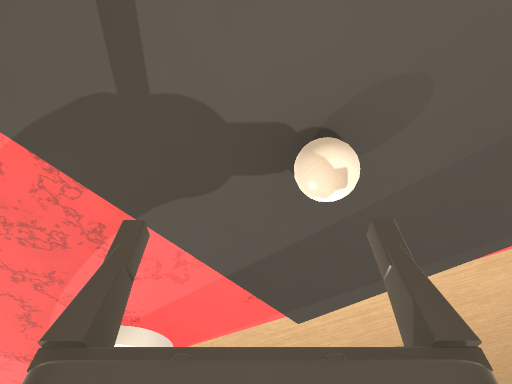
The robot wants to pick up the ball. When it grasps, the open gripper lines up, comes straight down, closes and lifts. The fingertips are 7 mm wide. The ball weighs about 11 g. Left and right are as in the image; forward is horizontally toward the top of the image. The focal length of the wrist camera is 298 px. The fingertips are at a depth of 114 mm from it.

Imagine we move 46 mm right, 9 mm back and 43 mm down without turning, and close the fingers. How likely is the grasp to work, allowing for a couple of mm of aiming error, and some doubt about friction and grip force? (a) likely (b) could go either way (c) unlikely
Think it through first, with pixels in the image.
Open fingertips: (264, 177) and (429, 176)
Their height above the table: 19 mm
Way in: clear.
The fingers overlap it by 14 mm from their tips.
Width at the pads: 31 mm
Once gripped, the pads press on it about 10° from head-on.
Weight: about 11 g
Center of mass: (326, 170), 2 mm horizontally from the middle of where it's gripped
The pads can hold that.
Answer: a

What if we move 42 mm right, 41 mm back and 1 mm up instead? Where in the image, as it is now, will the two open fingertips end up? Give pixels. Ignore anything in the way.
(258, 289) and (438, 289)

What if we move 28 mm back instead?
(162, 271) and (352, 271)
